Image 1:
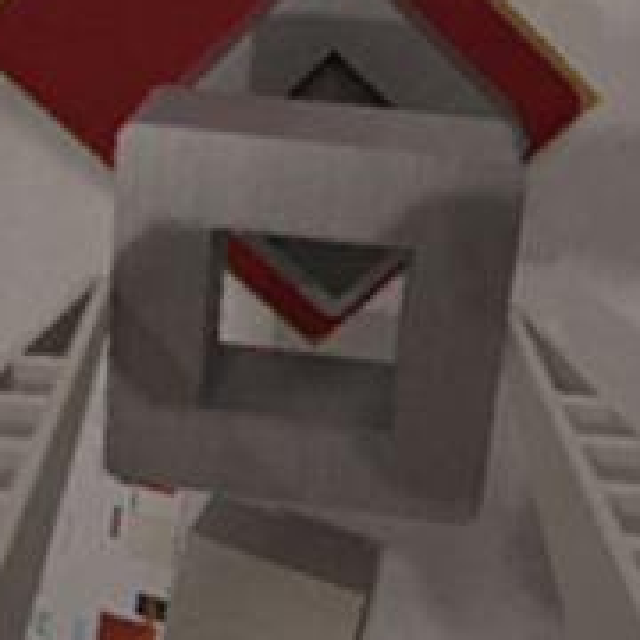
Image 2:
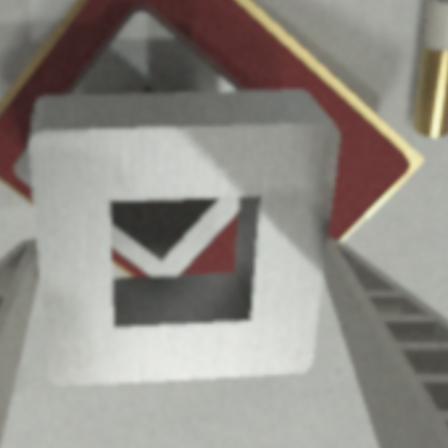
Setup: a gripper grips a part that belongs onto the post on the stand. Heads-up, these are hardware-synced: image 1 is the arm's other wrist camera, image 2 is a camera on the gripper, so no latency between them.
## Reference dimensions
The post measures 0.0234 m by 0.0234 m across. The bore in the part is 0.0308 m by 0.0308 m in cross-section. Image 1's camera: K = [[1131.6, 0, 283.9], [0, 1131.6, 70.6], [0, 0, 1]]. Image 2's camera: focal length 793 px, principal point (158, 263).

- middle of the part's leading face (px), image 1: (313, 271)
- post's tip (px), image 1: (336, 221)
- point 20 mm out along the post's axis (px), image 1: (338, 275)
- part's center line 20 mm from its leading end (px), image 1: (304, 325)
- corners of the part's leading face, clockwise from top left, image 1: (149, 83), (515, 121), (469, 449), (132, 406)
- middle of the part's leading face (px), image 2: (173, 218)
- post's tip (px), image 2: (155, 203)
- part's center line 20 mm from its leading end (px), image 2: (183, 260)
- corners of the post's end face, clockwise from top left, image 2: (149, 141), (220, 198), (161, 262), (91, 209)
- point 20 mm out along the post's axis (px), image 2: (156, 235)
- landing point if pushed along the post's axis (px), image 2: (171, 195)
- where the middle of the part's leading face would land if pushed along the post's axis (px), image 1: (314, 230)
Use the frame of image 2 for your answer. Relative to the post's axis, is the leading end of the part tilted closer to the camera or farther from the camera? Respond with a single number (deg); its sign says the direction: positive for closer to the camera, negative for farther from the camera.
+4
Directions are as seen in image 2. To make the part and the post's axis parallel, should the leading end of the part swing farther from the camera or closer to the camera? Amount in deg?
farther, 4°
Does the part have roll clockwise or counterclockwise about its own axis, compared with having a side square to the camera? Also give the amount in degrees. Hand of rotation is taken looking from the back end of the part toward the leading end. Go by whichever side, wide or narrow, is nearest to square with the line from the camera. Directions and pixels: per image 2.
clockwise, 13°
